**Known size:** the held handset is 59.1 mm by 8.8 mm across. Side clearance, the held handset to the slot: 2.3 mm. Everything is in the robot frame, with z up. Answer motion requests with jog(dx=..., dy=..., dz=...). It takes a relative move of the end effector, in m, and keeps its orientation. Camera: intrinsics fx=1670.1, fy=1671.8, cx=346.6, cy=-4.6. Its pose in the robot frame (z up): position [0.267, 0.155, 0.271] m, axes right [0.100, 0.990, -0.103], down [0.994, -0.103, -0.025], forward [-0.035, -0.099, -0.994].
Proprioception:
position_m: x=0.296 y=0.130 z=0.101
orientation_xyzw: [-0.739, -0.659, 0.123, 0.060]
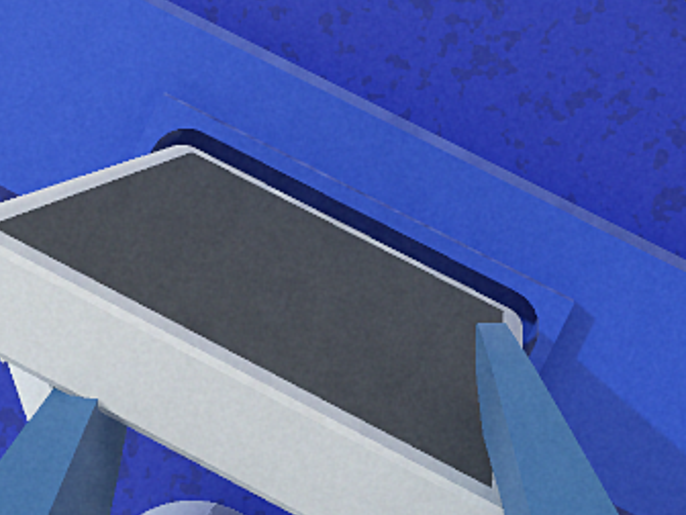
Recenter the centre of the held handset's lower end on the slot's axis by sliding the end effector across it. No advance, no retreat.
jog(dx=0.000, dy=0.000, dz=0.000)
